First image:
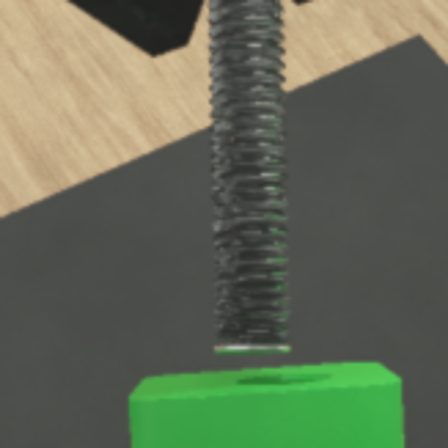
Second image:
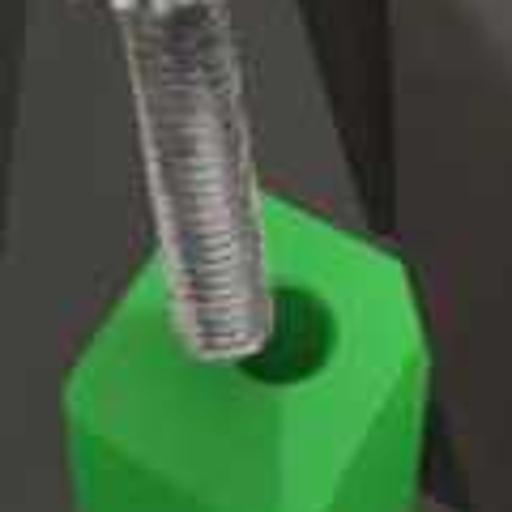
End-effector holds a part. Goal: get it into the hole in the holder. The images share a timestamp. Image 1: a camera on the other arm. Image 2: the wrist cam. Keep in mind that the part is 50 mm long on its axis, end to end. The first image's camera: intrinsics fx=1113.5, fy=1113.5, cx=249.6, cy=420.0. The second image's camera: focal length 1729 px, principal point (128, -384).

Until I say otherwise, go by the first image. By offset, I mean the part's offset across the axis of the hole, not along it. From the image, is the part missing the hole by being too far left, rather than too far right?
Yes
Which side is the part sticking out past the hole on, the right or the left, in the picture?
left
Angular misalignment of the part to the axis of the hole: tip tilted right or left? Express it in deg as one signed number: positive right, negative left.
-3
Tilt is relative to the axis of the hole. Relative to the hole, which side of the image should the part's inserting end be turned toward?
Right
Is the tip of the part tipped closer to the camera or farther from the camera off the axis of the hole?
Closer
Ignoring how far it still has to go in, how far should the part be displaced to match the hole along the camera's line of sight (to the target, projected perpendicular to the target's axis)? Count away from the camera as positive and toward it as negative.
-3.1 mm
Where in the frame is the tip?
(252, 352)
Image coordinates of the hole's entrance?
(284, 379)
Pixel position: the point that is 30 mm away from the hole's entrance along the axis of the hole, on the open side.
(264, 66)
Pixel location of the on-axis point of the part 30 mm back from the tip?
(246, 56)
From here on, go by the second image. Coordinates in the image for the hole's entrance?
(277, 329)
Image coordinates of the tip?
(224, 321)
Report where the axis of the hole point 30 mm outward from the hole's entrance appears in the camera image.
(279, 90)
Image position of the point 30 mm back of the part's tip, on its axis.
(181, 42)
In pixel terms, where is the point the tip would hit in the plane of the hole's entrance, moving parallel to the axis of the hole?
(224, 339)
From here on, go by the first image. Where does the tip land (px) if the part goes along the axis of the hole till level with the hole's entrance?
(254, 377)
